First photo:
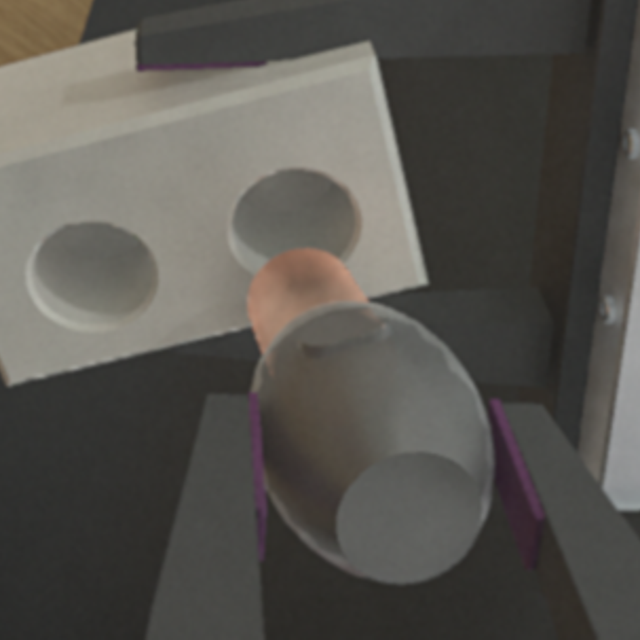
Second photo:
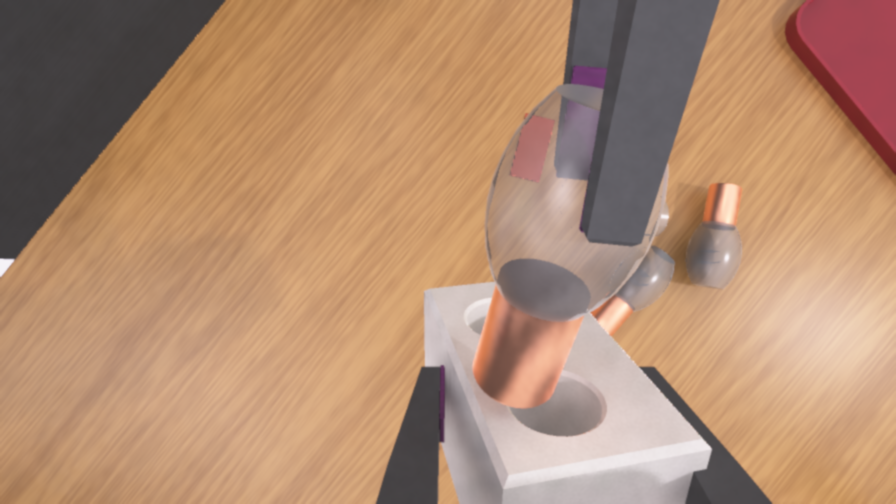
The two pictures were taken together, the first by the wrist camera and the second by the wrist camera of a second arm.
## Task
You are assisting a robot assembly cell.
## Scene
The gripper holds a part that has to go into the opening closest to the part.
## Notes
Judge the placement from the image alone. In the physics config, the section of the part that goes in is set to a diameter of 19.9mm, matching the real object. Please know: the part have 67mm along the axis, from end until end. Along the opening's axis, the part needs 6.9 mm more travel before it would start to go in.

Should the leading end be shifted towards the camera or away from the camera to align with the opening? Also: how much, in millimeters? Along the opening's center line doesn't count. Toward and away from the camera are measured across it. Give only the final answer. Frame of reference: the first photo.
towards, 10.6 mm
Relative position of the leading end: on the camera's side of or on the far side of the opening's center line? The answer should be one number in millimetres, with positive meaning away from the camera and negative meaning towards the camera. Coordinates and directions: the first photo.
+10.6
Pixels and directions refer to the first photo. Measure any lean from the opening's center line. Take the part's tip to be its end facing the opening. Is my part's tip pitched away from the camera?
Yes.
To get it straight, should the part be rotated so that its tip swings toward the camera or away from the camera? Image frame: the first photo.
Toward the camera
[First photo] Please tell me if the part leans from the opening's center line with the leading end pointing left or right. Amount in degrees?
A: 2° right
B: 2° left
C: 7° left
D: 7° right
C
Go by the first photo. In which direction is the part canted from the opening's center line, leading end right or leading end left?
left
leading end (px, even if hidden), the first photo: (300, 298)
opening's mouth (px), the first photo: (294, 227)
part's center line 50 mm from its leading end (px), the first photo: (374, 446)
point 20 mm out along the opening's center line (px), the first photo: (306, 290)
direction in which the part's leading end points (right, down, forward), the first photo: [-0.10, -0.25, 0.96]
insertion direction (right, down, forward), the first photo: [-0.01, -0.43, 0.90]
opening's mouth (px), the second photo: (554, 399)
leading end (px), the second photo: (512, 377)
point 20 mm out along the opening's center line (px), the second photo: (562, 330)
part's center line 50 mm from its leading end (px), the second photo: (578, 187)
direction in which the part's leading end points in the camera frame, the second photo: [-0.19, 0.84, 0.50]
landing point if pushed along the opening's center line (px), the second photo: (510, 400)
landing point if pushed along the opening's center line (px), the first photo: (296, 276)
